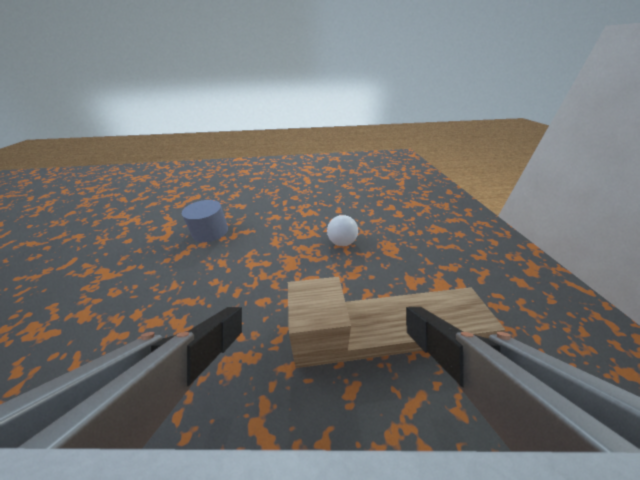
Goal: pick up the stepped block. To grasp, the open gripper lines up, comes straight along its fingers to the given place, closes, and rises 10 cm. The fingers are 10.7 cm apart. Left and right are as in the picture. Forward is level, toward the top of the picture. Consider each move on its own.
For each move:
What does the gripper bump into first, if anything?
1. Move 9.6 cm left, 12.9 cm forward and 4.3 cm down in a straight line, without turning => The stepped block
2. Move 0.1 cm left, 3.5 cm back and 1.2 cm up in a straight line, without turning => Nothing
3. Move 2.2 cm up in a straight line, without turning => Nothing
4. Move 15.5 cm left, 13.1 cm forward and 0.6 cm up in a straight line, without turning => The stepped block
